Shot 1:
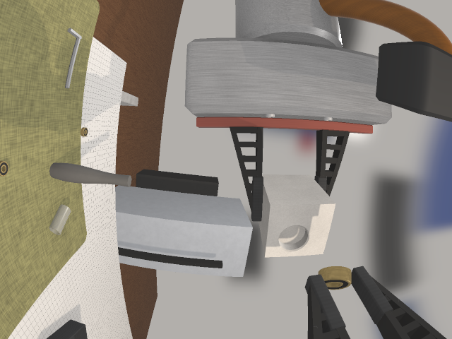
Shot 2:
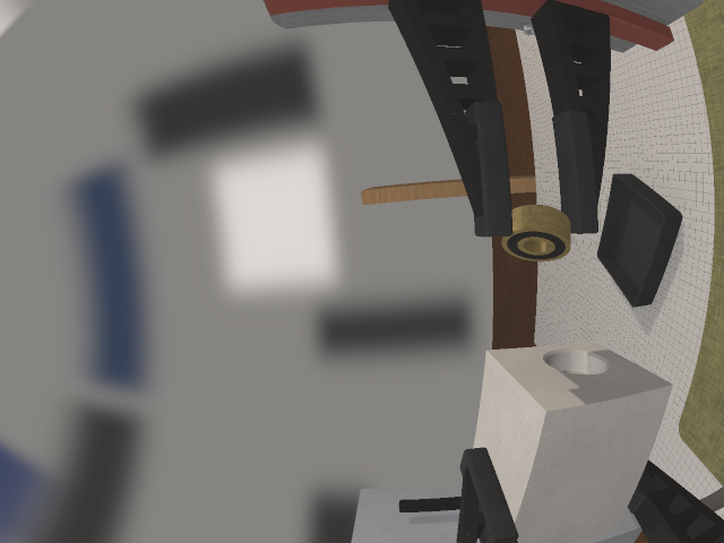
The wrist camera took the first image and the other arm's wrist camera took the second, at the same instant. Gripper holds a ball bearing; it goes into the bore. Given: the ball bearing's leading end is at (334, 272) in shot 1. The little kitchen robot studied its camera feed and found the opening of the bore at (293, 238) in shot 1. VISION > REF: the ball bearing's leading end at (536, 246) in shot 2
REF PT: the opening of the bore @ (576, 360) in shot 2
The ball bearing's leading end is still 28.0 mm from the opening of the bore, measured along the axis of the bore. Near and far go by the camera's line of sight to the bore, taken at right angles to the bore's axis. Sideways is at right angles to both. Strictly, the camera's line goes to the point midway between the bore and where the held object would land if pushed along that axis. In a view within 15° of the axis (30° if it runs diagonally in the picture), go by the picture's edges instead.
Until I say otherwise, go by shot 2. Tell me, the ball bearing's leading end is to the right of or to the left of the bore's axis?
Left
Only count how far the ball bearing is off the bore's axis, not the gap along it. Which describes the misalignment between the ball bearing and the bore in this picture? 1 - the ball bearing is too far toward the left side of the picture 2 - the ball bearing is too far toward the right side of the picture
1
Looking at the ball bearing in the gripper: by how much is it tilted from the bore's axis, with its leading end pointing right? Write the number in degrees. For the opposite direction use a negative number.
1
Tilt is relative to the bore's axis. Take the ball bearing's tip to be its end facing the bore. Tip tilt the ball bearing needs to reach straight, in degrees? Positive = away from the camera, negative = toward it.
+29°
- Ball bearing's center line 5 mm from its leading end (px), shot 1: (334, 282)
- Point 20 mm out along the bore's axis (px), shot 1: (302, 262)
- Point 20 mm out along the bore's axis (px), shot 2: (586, 281)
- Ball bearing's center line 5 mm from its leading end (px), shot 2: (537, 227)
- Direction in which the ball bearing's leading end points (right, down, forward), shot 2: [-0.25, 0.92, -0.31]
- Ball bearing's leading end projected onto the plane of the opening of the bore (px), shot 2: (525, 364)
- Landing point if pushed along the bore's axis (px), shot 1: (317, 239)
